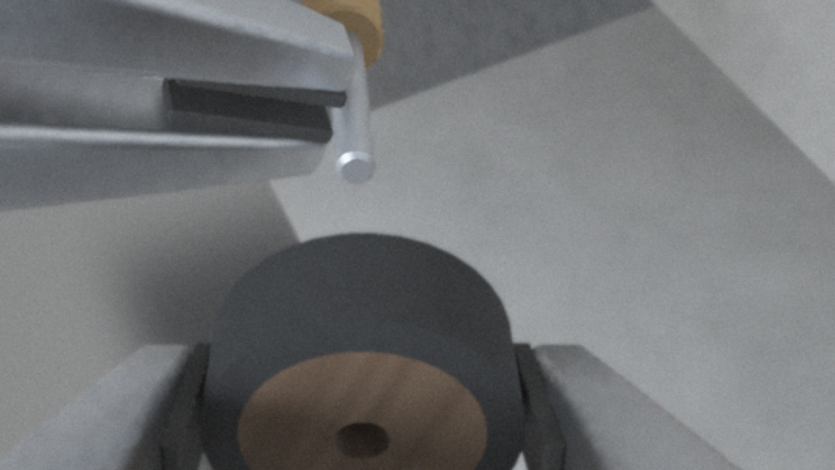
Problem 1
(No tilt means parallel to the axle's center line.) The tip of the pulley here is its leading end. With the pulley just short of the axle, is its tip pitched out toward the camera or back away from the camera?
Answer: Back away from the camera
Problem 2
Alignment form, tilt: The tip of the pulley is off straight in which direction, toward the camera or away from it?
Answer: The tip is off straight by 5° away from the camera.
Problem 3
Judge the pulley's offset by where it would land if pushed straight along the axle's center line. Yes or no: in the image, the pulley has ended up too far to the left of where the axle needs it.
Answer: Yes
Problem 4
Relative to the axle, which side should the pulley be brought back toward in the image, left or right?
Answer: Right
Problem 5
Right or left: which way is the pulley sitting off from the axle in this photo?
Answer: left
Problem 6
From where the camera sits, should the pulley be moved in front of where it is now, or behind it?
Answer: in front
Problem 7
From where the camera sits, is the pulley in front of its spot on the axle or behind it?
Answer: behind
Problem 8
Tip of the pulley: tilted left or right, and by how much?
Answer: Right by 3°
